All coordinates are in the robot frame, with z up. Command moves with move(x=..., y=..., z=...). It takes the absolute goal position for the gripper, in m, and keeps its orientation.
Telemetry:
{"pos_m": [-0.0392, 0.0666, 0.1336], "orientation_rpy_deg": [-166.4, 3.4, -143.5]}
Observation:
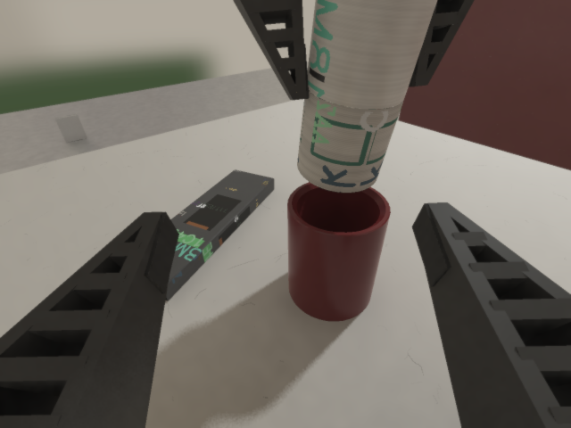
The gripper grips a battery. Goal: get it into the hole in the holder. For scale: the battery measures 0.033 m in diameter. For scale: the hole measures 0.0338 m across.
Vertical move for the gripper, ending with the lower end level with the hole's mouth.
move(x=-0.0392, y=0.0666, z=0.1222)
